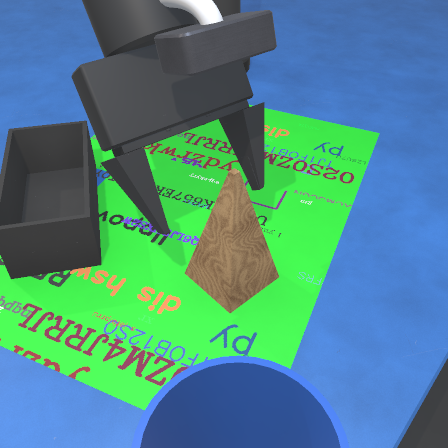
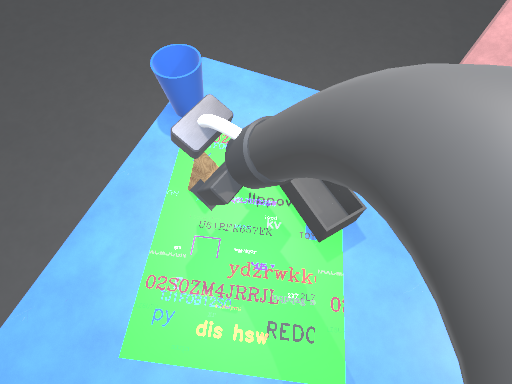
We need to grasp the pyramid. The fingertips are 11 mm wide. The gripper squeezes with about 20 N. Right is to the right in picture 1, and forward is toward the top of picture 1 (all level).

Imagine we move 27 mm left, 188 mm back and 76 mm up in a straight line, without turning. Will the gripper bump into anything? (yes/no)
yes
